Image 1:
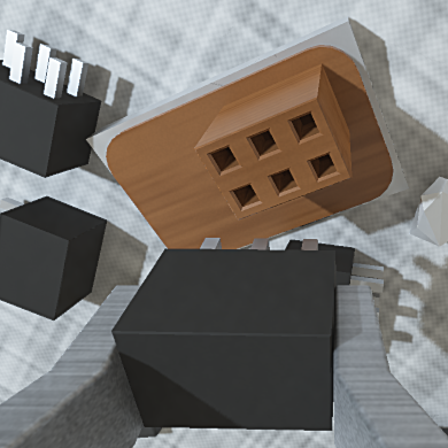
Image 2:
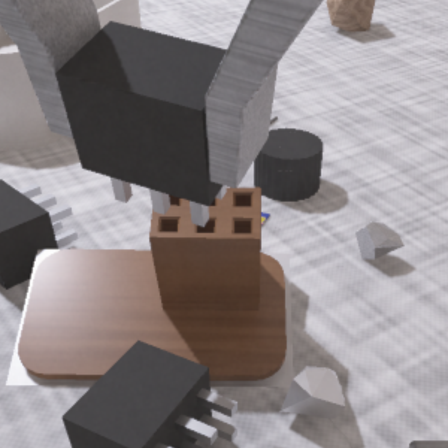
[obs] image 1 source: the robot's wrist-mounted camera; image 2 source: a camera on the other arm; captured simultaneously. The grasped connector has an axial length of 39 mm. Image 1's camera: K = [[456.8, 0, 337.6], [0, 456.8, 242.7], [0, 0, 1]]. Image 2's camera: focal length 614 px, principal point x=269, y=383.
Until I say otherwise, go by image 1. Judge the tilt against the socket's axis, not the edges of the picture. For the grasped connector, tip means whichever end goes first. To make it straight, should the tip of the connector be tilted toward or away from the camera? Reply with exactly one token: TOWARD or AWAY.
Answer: TOWARD
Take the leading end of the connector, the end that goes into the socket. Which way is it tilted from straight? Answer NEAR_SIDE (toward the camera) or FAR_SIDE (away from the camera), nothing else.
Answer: FAR_SIDE
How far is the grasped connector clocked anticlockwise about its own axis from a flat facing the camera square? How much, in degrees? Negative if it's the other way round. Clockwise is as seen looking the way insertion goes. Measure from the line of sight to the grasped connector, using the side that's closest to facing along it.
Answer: +17.8
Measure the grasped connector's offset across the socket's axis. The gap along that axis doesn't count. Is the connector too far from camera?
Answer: Yes
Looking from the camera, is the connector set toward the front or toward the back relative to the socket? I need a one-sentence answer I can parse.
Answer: It is set toward the back.
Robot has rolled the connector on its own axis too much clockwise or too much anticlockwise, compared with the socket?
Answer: clockwise
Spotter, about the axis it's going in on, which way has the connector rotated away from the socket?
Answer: Clockwise
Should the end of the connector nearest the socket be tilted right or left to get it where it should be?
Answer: left
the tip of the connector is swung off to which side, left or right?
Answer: right
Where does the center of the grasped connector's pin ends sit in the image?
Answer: x=264, y=264
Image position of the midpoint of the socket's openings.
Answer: x=274, y=164
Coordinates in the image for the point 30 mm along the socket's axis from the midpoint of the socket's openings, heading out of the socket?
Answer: x=258, y=220
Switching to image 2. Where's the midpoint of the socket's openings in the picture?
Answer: x=206, y=211
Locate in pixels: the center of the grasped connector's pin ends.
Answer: x=171, y=195
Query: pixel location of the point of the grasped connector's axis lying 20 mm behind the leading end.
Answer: x=162, y=134
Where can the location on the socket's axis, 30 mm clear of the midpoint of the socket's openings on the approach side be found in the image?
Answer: x=200, y=134
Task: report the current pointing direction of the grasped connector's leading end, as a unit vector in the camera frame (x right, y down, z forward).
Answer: [-0.02, 0.54, 0.84]
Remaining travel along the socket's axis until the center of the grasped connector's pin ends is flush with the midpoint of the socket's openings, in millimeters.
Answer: 21.7 mm
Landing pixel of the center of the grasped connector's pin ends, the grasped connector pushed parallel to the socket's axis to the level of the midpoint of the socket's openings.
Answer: x=178, y=248
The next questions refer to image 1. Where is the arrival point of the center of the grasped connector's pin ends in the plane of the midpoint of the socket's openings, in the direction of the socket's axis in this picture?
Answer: x=274, y=221
